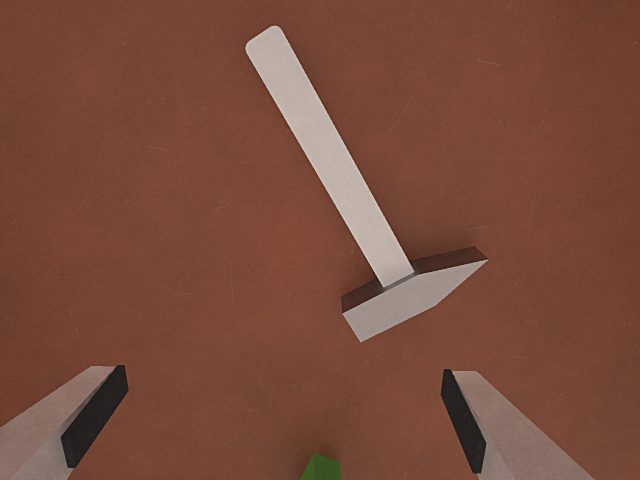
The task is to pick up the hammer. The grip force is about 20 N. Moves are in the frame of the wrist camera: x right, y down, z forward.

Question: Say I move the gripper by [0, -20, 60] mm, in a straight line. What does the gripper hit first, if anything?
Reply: Nothing

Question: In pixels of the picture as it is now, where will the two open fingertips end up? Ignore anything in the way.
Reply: [194, 284] and [400, 287]

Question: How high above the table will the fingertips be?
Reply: 78 mm

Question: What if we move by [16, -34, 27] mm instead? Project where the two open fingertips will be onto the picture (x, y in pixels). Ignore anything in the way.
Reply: [209, 253] and [463, 256]

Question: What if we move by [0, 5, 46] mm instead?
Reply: [182, 349] and [406, 352]

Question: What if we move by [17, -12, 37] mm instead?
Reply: [219, 312] and [455, 315]

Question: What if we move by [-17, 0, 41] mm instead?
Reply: [134, 341] and [366, 344]

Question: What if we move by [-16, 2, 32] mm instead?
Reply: [126, 354] and [371, 357]

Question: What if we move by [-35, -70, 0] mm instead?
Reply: [4, 134] and [318, 137]

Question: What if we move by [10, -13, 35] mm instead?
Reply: [198, 311] and [439, 314]
